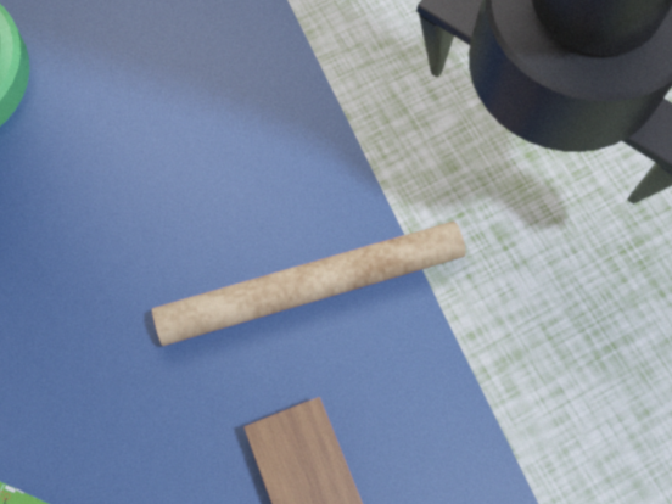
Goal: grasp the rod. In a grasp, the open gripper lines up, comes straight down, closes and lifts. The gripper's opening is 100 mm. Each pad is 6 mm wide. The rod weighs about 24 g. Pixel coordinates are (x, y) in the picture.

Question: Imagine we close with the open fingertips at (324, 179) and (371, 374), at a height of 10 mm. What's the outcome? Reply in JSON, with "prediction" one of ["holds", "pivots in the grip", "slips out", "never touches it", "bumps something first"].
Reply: {"prediction": "holds"}
